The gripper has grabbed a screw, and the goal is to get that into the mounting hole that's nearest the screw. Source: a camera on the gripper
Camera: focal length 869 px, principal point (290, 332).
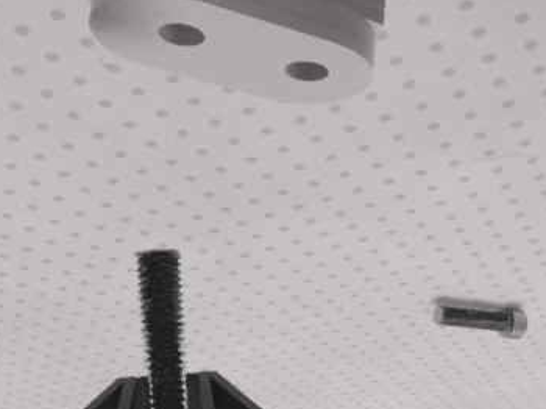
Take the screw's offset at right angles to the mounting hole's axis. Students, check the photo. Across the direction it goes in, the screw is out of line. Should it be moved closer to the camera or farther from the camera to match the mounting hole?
Closer
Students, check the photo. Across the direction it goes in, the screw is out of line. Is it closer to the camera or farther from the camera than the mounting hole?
Farther
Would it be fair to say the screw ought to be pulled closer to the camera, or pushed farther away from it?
pulled
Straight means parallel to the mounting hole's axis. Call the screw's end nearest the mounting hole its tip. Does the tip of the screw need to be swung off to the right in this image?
Yes.
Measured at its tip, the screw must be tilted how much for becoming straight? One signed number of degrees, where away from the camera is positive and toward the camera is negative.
+4°
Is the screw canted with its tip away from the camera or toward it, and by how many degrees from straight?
Tip toward the camera, 4°
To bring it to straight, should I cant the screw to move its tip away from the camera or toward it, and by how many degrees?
Tip away from the camera, 4°
